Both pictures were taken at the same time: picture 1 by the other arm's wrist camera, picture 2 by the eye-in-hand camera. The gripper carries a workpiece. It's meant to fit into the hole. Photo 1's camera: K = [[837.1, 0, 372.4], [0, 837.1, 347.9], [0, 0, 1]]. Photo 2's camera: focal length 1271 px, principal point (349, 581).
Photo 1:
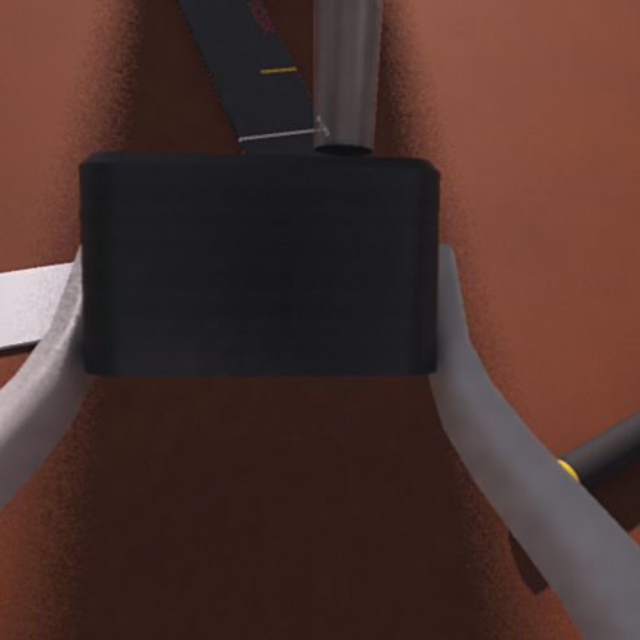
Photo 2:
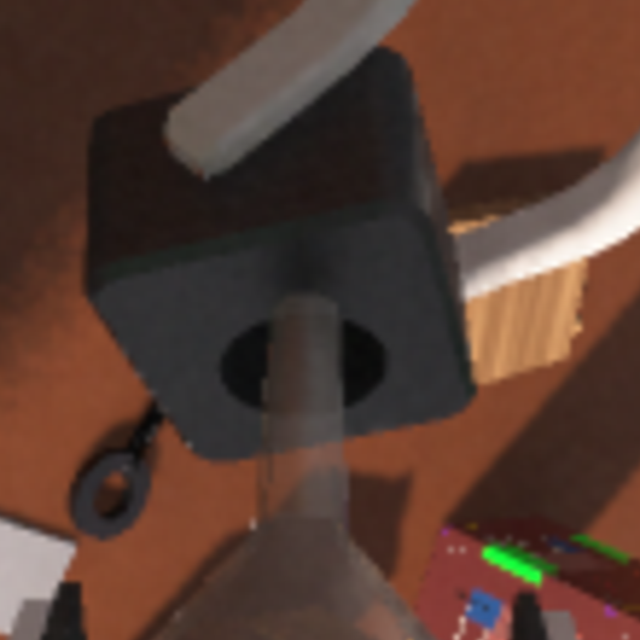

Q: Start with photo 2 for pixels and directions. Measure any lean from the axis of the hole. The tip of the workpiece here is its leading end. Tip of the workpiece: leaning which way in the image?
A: Right

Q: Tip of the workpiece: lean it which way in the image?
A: Left

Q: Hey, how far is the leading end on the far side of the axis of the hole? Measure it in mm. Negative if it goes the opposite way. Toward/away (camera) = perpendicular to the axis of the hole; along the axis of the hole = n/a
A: -11.3

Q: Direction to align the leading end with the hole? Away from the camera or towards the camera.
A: away

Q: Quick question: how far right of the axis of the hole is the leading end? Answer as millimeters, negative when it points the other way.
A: +0.5

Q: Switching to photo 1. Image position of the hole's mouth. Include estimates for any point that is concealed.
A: (248, 170)

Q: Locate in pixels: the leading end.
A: (343, 150)

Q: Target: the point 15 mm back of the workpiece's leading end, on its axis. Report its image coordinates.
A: (347, 15)

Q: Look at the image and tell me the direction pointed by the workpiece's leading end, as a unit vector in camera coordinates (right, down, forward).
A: [-0.03, 1.00, 0.03]

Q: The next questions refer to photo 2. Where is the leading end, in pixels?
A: (305, 315)

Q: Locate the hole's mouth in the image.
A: (303, 368)

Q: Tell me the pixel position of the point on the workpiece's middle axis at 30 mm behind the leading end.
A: (299, 587)

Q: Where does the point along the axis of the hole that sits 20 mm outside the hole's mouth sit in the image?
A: (315, 531)

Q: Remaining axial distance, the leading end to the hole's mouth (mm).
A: 2.1 mm

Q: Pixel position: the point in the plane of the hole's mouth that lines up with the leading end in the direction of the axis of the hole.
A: (304, 298)

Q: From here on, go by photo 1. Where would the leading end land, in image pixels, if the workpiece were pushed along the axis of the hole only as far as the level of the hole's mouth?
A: (343, 169)

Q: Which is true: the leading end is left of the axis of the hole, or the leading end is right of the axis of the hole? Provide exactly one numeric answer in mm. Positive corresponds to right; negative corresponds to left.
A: +10.9

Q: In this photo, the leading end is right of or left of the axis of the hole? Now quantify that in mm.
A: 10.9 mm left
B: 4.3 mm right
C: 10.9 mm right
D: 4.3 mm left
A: C

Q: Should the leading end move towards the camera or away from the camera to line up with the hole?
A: away
